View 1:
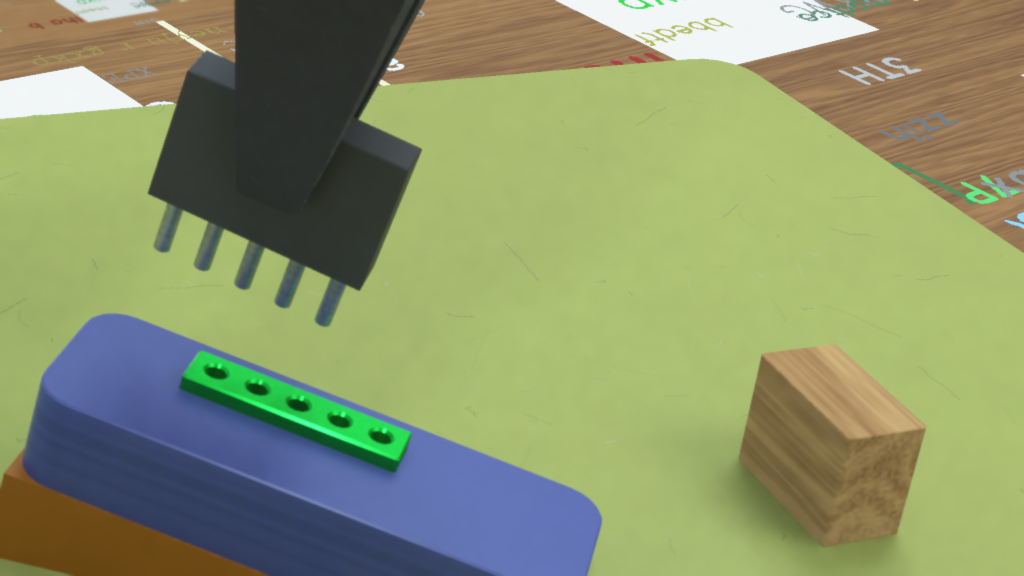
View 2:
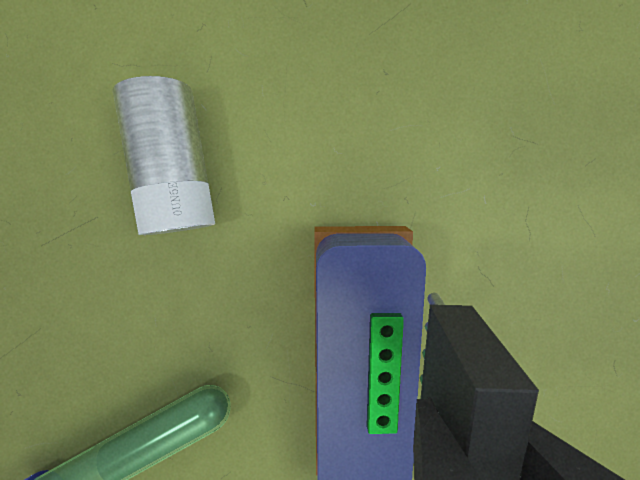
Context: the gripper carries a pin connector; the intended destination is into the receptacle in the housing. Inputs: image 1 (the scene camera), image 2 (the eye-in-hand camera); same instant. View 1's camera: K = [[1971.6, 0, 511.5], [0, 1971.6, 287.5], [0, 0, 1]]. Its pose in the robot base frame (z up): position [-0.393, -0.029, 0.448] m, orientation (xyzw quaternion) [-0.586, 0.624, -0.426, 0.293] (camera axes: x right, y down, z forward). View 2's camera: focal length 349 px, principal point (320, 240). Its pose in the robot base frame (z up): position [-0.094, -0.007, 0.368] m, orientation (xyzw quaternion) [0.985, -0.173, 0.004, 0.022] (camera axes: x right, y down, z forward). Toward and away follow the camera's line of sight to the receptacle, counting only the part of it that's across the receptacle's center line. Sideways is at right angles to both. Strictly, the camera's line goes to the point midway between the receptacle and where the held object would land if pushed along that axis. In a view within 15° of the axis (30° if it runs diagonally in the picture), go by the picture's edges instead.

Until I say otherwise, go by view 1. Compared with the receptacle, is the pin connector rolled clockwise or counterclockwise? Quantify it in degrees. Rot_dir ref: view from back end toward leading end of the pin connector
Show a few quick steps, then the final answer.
Across its leading end, its midline runs from (154, 243) to (330, 324)
Matched to the receptacle, that would run from (154, 243) to (330, 324)
So it's rolled about 0°
Answer: 0°

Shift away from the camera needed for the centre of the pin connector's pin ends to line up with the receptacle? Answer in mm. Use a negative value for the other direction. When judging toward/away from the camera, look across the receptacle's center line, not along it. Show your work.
View 1: leading end at (242, 284), receptacle at (298, 403)
View 2: leading end at (428, 352), receptacle at (385, 378)
Let g be the gap along the axis, d the offset away from view 1's camera, and s the offset to the right in view 1
s ≈ -16.0 mm
In view 1 it looks 17.4 mm out along the axis: 0.83 g + 0.56 d + 0.01 s = 17.4
In view 2 it looks 13.0 mm across the axis (right is positive): 0.99 d - 0.16 s = 13.0
Solving: g = 14.0 mm, d = 10.5 mm
Answer: -10.5

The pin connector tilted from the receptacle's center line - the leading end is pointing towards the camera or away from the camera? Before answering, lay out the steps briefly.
Leading end at (242, 284)
10 mm back along its center line: (258, 241)
If it were straight, that would be at (255, 238)
The difference has a component of 2.0 px towards the camera
At about 2.77 px/mm, that's 2.0 / 2.77 = 0.7 mm
Its back end leans asin(0.7 / 10) = 4° that way, so its leading end points away from the camera
Answer: away

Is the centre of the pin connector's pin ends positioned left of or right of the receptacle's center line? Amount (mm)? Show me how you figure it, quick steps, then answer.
Leading end at (242, 284), receptacle at (298, 403)
Gap along the axis ≈ 14.3 mm
Pushed straight in, it lands at (223, 348)
Its miss has a component of 88.4 px left
Scale that way ≈ 5.52 px/mm
Offset = 88.4 / 5.52 = 16.0 mm
Answer: left, 16.0 mm
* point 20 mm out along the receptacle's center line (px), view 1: (327, 313)
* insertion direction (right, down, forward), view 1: [-0.31, 0.82, 0.48]
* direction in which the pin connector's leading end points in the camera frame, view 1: [-0.36, 0.77, 0.53]
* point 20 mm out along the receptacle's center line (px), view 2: (400, 425)
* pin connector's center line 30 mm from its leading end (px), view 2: (468, 449)
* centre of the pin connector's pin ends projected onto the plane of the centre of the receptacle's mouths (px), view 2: (413, 327)

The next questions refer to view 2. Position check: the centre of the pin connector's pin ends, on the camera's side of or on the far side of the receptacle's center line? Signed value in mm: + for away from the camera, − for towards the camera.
-12.7
